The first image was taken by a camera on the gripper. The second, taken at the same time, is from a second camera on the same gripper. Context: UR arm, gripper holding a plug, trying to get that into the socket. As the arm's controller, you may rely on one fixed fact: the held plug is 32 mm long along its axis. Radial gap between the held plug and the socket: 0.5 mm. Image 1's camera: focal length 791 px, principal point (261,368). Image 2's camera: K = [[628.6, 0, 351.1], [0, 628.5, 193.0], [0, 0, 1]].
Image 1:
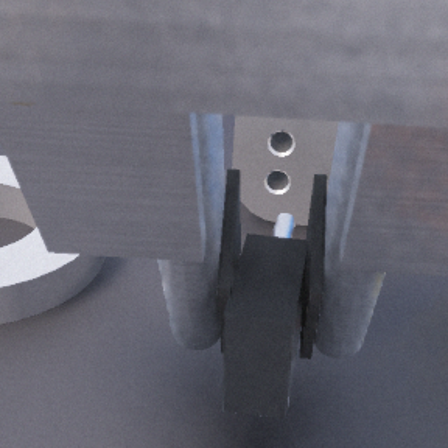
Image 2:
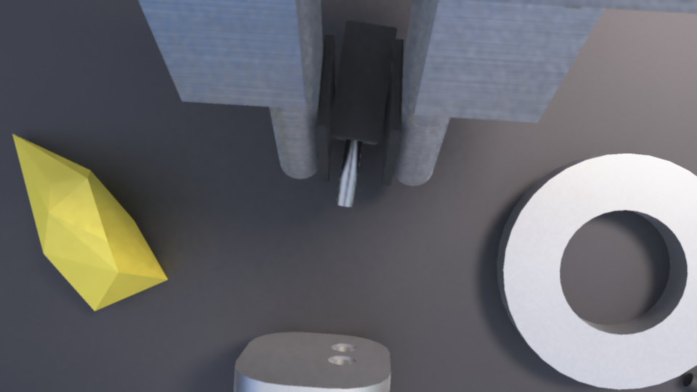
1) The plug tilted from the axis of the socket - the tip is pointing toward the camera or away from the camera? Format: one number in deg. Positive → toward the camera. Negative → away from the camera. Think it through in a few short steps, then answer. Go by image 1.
If it were straight, the plug would be seen about 32° from end-on
It's seen about 31° from end-on
Its back end leans 32 - 31 = 1° toward the camera, so its tip points away from the camera
Final answer: -1

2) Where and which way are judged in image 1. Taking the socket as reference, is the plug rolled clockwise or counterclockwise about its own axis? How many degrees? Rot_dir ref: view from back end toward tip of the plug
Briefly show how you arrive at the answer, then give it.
Across its tip, its midline runs from (274,242) to (292,244)
Matched to the socket, that would run from (274,241) to (292,244)
So it's rolled about 2° counterclockwise
Final answer: Counterclockwise, 2°

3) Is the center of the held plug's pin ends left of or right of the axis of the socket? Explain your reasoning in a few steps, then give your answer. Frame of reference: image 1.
Tip at (283,243), socket at (279,163)
Gap along the axis ≈ 28.9 mm
Pushed straight in, it lands at (287,163)
Its miss has a component of 7.6 px right
Scale that way ≈ 5.23 px/mm
Offset = 7.6 / 5.23 = 1.5 mm
Final answer: Right

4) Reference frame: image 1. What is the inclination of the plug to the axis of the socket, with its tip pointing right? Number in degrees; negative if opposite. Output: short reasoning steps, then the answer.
Tip at (283,243)
30 mm back along its center line: (258,358)
If it were straight, that would be at (279,361)
The difference has a component of 20.4 px left
At about 7.42 px/mm, that's 20.4 / 7.42 = 2.7 mm
Its back end leans asin(2.7 / 30) = 5° that way, so its tip points right
Final answer: 5
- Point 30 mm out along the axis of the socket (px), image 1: (274,246)
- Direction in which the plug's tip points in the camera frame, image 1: [0.13, -0.64, 0.76]
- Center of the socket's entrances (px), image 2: (343,353)
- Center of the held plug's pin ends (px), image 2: (344,203)
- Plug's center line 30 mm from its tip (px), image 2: (368,46)
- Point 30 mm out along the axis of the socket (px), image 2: (352,198)
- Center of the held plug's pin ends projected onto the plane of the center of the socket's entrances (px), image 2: (335,353)
